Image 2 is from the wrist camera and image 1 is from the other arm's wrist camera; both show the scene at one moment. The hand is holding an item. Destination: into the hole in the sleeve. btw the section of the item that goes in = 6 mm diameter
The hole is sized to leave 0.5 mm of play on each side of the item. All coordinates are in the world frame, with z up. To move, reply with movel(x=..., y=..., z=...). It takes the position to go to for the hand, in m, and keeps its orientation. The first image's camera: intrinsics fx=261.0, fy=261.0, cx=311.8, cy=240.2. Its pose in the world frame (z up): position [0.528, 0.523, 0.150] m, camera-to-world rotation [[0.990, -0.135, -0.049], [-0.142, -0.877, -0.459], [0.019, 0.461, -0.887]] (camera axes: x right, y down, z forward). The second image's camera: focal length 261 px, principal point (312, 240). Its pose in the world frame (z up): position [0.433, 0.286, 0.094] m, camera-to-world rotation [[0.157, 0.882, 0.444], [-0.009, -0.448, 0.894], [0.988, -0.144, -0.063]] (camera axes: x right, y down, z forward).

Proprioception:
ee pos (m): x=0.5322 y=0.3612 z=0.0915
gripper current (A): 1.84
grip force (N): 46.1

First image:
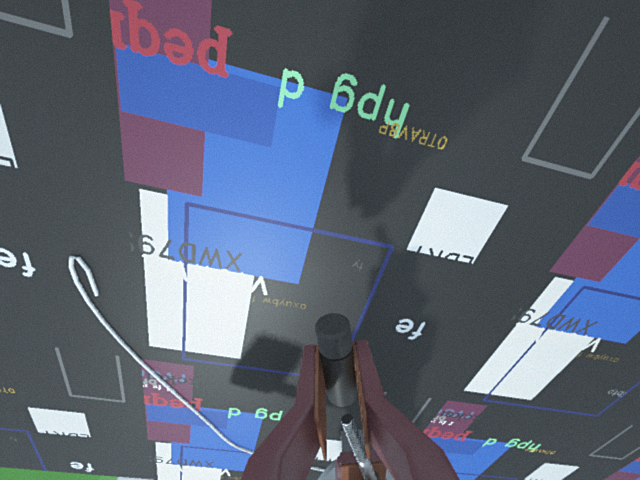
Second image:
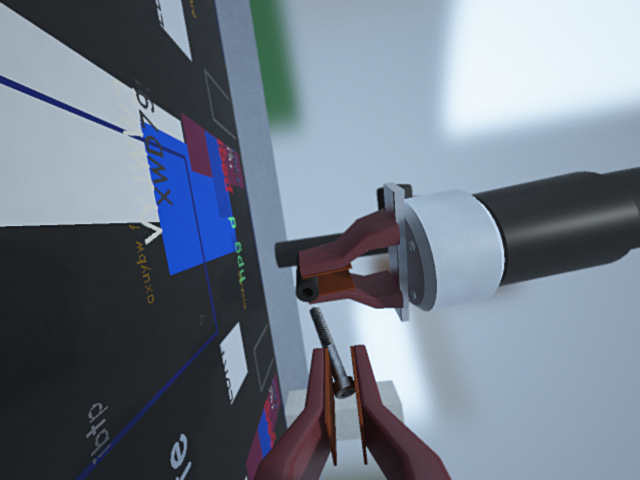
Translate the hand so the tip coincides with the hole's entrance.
movel(x=0.5318, y=0.3759, z=0.0876)

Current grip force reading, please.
46.1 N
